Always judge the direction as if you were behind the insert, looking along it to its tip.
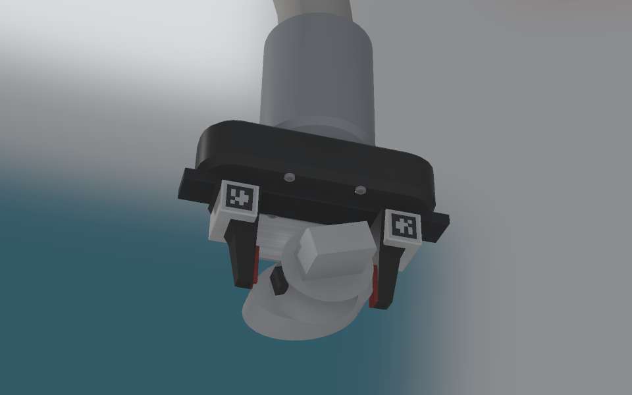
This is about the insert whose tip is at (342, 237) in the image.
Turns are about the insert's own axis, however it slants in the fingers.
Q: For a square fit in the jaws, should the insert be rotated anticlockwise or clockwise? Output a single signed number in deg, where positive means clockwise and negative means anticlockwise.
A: -18
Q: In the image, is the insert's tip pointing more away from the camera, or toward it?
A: Toward
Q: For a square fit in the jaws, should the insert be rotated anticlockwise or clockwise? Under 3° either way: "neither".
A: Anticlockwise
